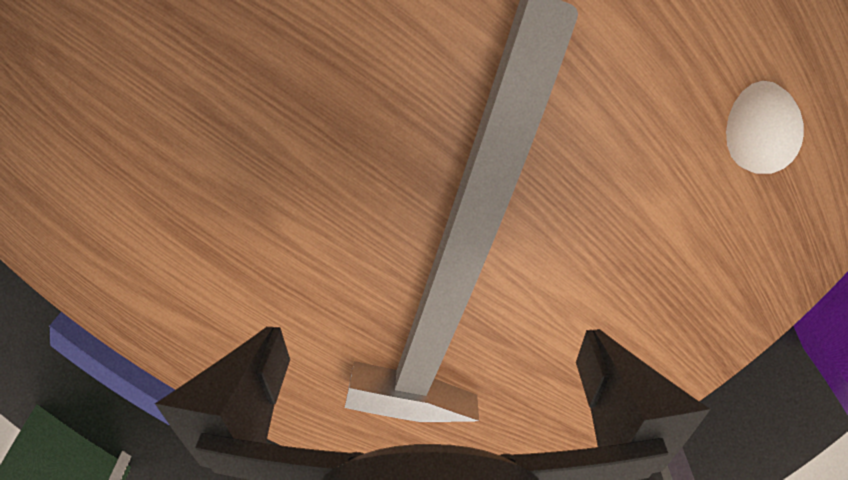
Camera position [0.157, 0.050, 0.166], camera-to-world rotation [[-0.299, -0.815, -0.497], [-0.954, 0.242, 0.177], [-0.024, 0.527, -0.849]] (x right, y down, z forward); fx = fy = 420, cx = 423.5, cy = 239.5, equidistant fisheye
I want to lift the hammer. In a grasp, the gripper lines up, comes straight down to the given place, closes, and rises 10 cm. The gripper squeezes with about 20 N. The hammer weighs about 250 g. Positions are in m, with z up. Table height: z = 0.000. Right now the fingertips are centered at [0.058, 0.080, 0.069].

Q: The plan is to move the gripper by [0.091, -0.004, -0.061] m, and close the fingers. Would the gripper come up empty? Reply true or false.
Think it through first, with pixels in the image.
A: Open fingertips: [245, 58] and [511, 48]
Their height above the table: 0.009 m
Way in: a finger hits the hammer at [516, 36].
Answer: true
